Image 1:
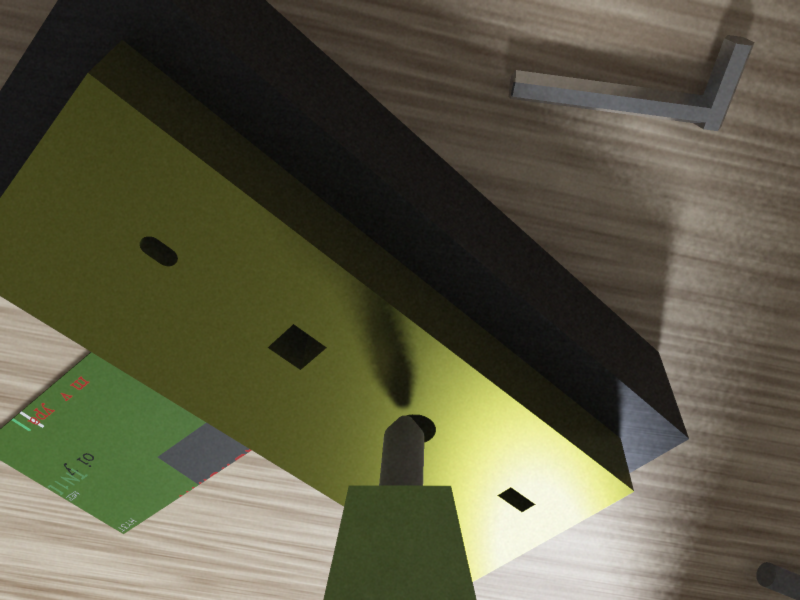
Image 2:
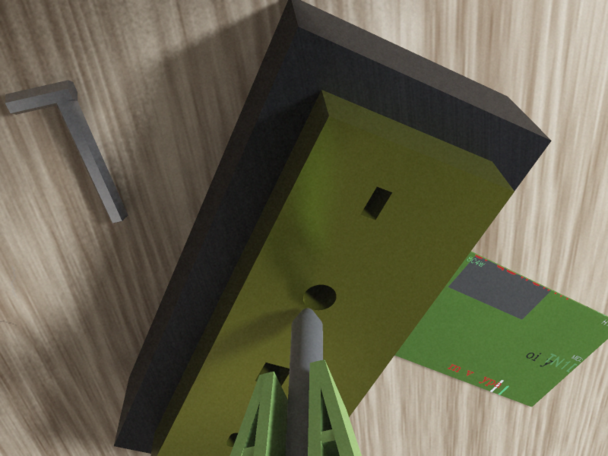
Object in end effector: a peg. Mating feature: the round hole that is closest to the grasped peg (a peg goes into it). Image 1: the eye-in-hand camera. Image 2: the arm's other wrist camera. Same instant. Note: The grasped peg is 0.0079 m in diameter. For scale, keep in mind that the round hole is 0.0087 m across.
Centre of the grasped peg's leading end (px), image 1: [405, 421]
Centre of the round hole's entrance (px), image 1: [414, 429]
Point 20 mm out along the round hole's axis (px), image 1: [411, 508]
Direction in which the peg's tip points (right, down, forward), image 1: [0.05, -0.51, 0.86]
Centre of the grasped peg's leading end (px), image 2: [307, 312]
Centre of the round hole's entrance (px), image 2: [319, 297]
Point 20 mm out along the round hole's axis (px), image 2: [328, 353]
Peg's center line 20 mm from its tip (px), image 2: [306, 373]
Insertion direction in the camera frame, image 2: [-0.08, -0.55, 0.83]
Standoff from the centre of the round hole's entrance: 2.0 mm
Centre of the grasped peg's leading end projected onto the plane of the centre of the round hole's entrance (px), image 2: [306, 307]
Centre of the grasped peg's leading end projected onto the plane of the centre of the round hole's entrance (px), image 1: [405, 414]
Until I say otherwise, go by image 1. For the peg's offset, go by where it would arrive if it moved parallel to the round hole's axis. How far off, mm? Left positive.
2.0 mm
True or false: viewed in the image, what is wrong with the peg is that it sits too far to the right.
False
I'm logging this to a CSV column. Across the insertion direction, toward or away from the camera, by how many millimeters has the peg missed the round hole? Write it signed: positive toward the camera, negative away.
4.2
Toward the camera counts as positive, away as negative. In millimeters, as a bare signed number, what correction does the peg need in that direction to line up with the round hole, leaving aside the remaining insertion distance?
-4.2
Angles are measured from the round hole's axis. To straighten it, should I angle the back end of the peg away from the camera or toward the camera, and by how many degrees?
Away from the camera, 6 degrees
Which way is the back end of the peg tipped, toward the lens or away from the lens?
Toward the lens
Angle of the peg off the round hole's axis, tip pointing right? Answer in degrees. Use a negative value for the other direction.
0
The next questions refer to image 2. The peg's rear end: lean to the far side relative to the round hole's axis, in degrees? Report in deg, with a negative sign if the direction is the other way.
1
